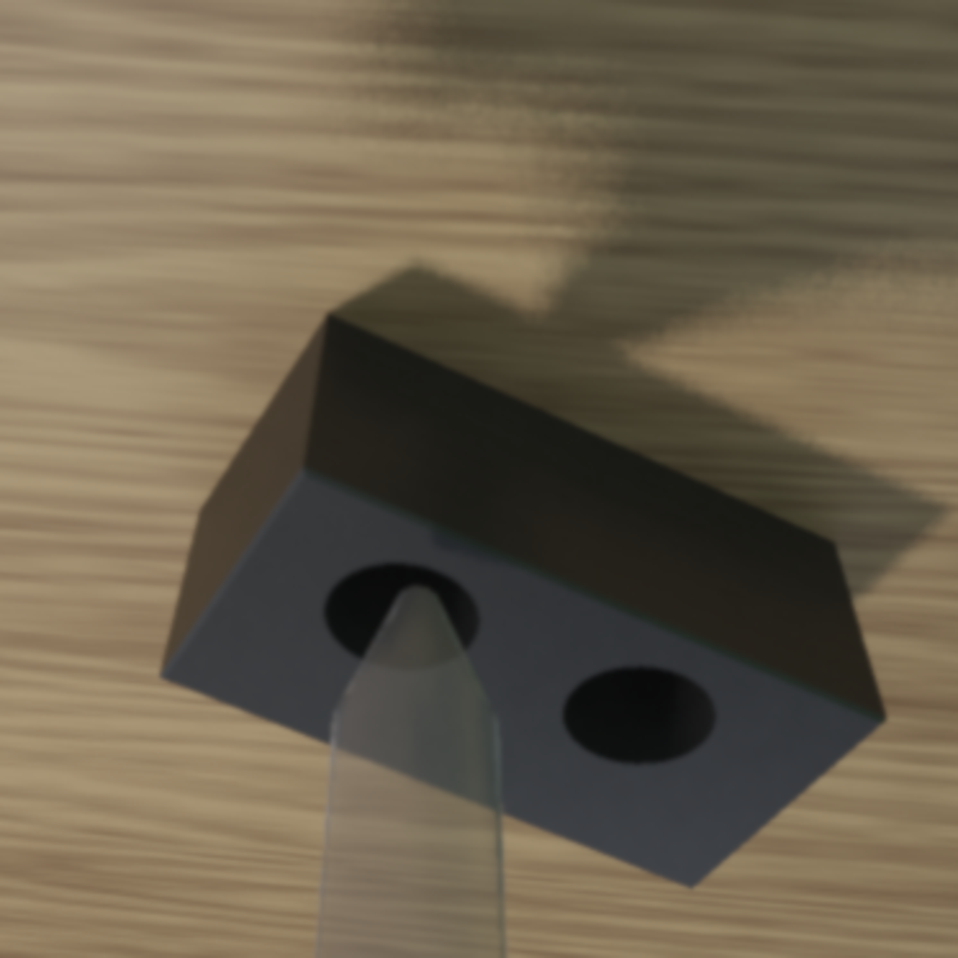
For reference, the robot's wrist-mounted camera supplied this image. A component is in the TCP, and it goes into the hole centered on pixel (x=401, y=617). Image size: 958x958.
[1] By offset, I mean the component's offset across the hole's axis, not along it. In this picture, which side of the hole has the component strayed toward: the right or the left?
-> It has strayed toward the right.
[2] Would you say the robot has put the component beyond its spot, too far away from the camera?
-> No
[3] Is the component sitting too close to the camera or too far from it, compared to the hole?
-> Too close
